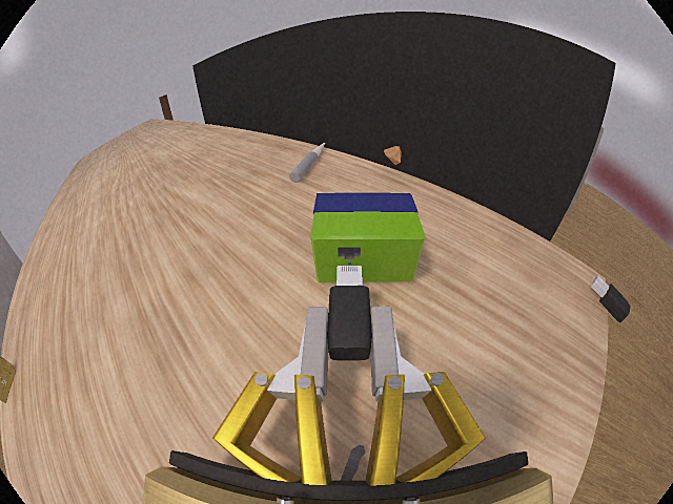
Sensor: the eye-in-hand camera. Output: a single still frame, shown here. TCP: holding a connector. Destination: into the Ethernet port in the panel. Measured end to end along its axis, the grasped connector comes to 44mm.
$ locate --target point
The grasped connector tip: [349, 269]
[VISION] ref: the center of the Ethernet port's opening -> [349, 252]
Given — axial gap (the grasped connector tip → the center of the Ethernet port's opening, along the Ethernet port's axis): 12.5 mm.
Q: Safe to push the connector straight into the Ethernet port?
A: Yes. It's lined up and straight, so push it straight in.
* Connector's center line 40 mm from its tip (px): [349, 345]
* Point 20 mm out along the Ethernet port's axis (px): [349, 281]
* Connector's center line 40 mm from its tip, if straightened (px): [349, 345]
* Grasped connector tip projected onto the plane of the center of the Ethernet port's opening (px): [349, 252]
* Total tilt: 0.2°
